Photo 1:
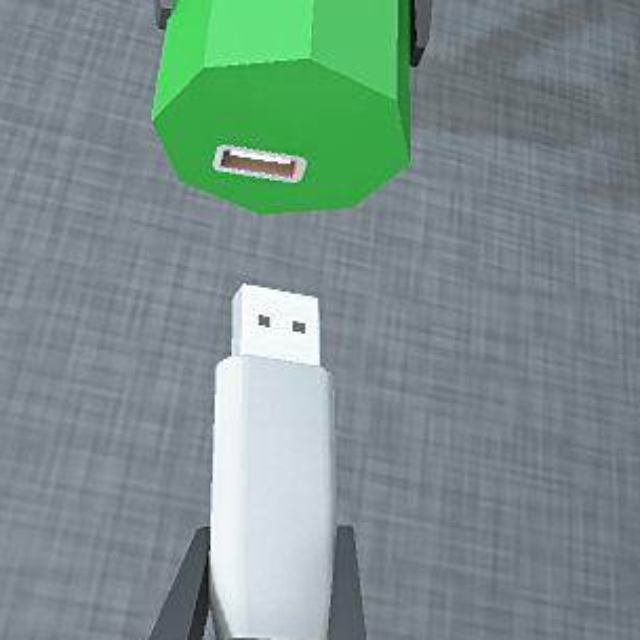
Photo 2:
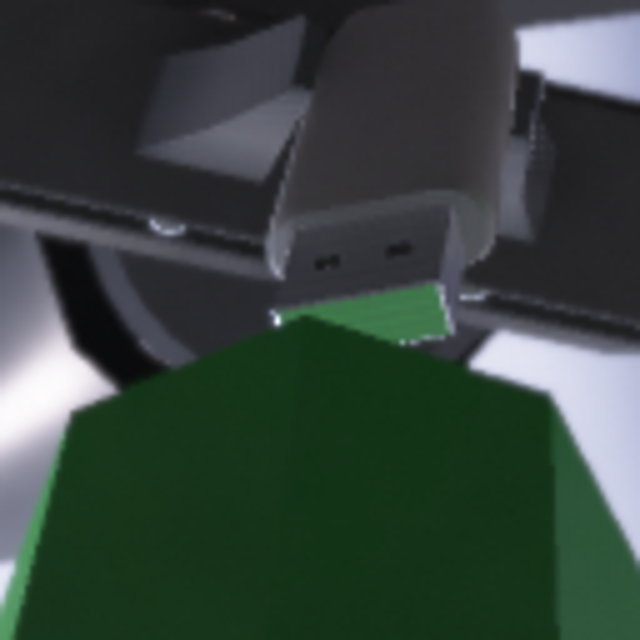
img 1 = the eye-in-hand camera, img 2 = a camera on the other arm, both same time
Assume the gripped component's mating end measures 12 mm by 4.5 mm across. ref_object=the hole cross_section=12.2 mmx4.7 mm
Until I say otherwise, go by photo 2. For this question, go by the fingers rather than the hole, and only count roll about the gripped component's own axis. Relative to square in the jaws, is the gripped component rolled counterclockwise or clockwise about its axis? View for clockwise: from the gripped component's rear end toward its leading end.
Clockwise
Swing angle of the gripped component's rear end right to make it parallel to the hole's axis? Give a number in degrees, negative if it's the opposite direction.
-4
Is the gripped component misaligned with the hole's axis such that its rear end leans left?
No
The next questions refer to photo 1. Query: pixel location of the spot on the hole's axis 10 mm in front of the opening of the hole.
[255, 215]
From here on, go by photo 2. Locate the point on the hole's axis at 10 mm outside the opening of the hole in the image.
[288, 431]
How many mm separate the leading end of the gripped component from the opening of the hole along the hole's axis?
24.2 mm
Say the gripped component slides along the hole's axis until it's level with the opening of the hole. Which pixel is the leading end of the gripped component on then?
[345, 519]
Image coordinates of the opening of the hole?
[277, 517]
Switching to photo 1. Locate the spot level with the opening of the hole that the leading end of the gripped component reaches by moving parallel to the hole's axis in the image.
[285, 167]
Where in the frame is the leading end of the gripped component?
[276, 297]
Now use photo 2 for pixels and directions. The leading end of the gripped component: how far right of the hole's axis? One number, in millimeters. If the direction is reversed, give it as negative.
4.2
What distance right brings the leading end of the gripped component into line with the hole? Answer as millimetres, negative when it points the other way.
-4.2
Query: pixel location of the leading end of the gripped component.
[362, 323]
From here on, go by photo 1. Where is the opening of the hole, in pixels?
[259, 164]
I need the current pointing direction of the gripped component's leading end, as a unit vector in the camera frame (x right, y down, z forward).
[-0.05, -0.80, 0.60]
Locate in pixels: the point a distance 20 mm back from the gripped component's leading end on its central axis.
[275, 422]
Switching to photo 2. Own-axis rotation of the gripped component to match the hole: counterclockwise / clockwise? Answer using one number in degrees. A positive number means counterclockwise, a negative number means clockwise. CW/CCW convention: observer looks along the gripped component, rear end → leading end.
11
